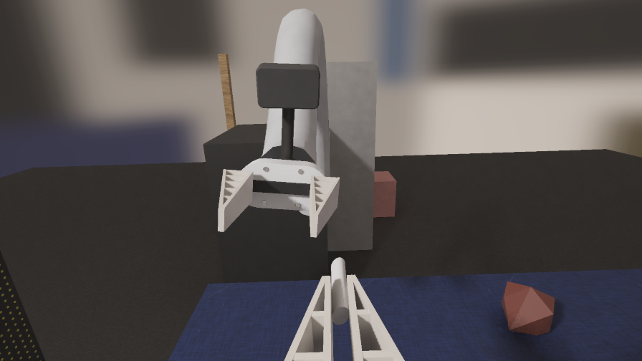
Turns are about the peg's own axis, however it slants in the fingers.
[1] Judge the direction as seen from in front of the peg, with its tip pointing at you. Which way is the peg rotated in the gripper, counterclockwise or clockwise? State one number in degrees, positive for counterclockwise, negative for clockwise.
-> 23
